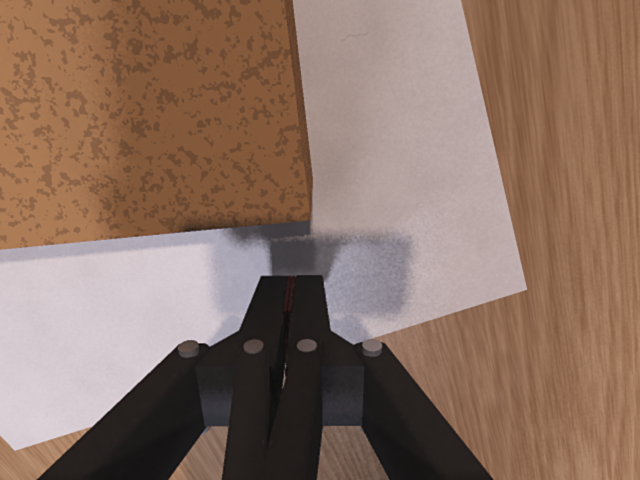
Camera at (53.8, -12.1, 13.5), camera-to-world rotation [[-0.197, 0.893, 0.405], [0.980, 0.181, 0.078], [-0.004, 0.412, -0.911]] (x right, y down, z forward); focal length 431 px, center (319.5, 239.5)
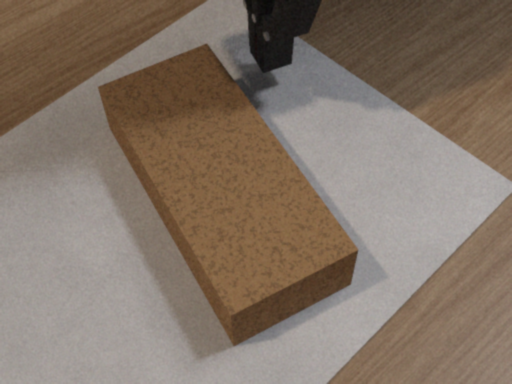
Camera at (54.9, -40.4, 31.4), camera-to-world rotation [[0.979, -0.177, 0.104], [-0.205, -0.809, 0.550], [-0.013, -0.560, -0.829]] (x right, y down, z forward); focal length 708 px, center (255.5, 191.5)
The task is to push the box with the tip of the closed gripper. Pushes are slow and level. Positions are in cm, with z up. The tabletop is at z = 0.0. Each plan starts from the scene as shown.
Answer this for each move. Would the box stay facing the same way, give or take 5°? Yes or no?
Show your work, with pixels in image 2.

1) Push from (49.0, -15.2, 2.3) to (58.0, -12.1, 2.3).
Center of mass: (219, 181)
Path: (55, 134) to (213, 65)
Looking along the push, its line passes 6.8 cm left of the center of mass.
Pushing on the left turns it clockwise.
Answer: No

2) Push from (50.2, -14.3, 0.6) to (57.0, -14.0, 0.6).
Center of mass: (219, 181)
Path: (84, 137) to (203, 112)
Looking along the push, its line passes 5.7 cm left of the center of mass.
Pushing on the left turns it clockwise.
Answer: No
